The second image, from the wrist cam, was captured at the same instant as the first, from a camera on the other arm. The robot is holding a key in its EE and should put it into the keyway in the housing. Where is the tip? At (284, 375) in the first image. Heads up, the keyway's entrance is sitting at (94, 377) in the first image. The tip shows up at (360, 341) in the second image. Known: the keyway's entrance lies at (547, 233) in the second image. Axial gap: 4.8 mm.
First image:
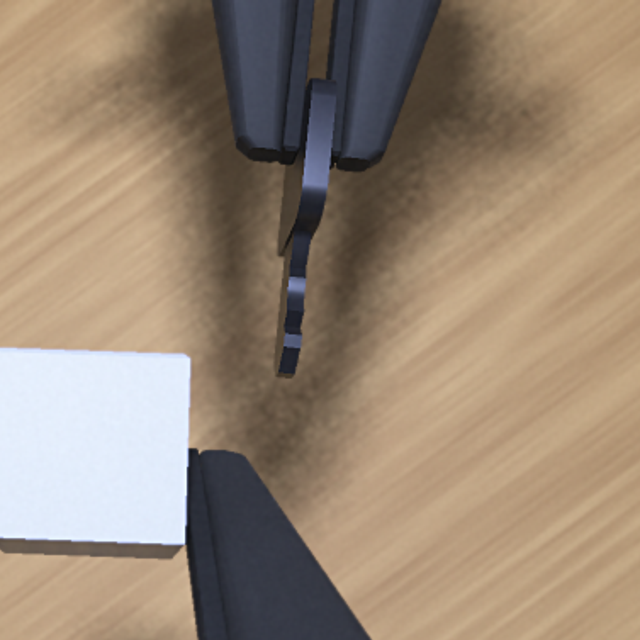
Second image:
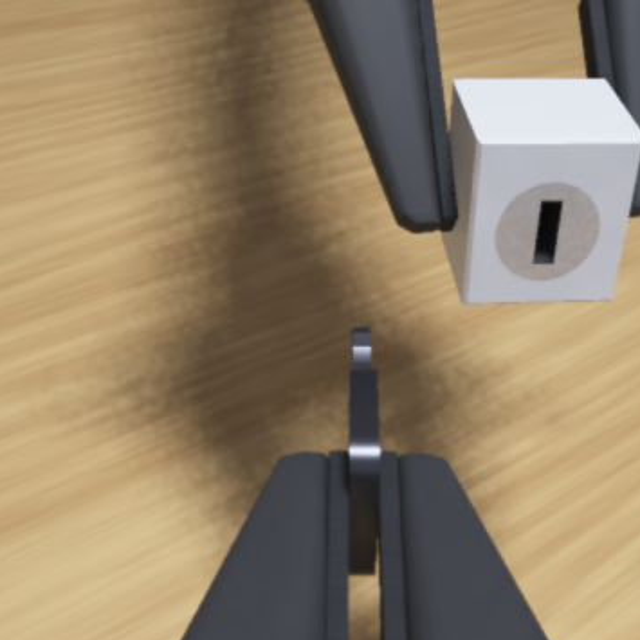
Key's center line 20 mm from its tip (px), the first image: (298, 240)
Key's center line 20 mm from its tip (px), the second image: (361, 423)
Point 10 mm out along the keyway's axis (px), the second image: (563, 267)
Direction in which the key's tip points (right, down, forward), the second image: [-0.02, -0.67, 0.75]
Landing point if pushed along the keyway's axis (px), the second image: (357, 324)
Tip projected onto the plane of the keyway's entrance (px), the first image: (284, 408)
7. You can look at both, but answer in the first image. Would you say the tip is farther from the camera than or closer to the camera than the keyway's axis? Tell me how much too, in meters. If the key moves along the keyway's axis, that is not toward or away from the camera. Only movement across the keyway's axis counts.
0.0160 m farther
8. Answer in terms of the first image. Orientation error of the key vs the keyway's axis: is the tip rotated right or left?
Left
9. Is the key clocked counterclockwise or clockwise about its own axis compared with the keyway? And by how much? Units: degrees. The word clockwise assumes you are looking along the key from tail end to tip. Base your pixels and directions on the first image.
0°
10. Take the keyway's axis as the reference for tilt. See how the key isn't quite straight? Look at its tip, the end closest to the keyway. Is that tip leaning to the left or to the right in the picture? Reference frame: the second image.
Right
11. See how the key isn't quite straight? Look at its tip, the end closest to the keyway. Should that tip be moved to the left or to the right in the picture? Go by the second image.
Left
